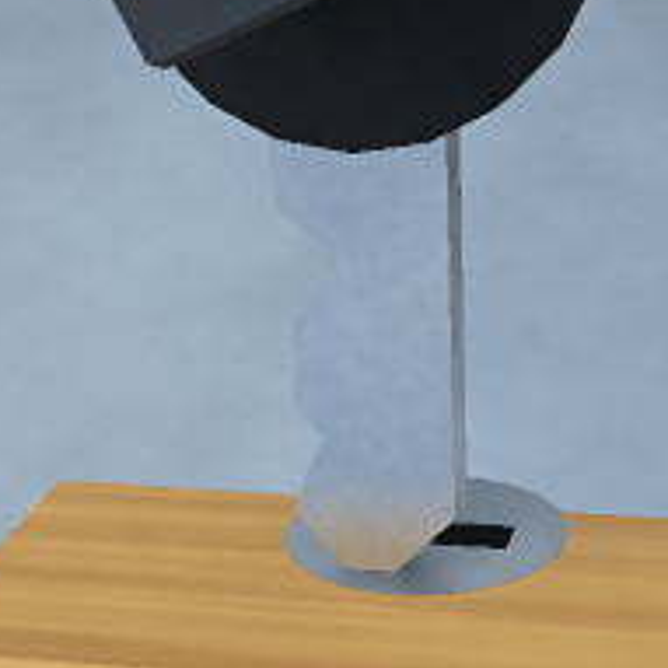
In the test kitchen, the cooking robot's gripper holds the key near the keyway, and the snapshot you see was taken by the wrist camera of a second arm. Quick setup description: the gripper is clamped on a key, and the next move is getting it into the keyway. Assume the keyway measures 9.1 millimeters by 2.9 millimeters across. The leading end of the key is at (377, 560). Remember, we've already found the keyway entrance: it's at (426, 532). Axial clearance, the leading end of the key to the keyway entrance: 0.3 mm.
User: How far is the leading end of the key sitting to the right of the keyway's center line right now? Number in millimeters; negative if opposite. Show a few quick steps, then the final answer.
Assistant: Tip at (377, 560), keyway at (426, 532)
Gap along the axis ≈ 0.3 mm
Pushed straight in, it lands at (377, 565)
Its miss has a component of 49.9 px to the left
Scale that way ≈ 19.44 px/mm
Offset = 49.9 / 19.44 = 2.6 mm
=> -2.6
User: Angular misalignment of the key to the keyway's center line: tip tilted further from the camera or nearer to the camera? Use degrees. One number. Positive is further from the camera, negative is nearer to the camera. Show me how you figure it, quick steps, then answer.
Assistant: If it were straight, the key would be seen about 65° from end-on
It's seen about 70° from end-on
Its tail end leans 70 - 65 = 5° further from the camera, so its tip points nearer to the camera
=> -5
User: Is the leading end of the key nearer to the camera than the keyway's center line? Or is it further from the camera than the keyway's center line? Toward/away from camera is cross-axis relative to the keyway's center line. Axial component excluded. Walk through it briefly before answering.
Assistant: Tip at (377, 560), keyway at (426, 532)
Gap along the axis ≈ 0.3 mm
Pushed straight in, it lands at (377, 565)
Its miss has a component of 30.9 px nearer to the camera
Scale that way ≈ 8.24 px/mm
Offset = 30.9 / 8.24 = 3.7 mm
=> nearer
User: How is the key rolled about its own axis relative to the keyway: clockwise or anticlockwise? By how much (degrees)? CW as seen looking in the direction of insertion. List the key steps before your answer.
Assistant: Across its tip, its midline runs from (352, 559) to (402, 562)
Matched to the keyway, that would run from (351, 559) to (402, 562)
So it's rolled about 1° clockwise
=> clockwise, 1°
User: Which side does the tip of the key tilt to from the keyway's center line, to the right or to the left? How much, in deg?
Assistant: left, 1°
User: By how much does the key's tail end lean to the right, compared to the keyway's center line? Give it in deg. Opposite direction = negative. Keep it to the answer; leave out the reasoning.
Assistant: 1
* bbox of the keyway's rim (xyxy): [334, 516, 516, 550]
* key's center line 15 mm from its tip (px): (367, 271)
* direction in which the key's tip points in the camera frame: [0.02, 0.93, 0.35]
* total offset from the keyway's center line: 4.5 mm
